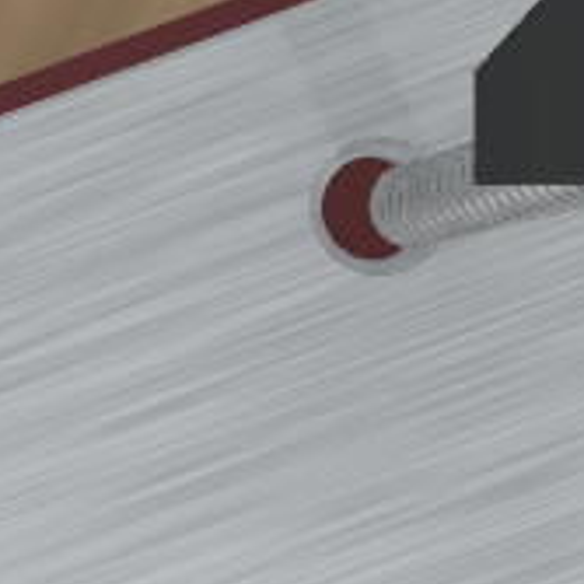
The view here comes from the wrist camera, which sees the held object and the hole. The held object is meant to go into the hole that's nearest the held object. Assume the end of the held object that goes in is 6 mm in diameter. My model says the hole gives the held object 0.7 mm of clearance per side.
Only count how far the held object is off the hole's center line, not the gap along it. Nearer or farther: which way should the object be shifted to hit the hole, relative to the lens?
Nearer

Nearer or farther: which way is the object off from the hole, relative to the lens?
Farther
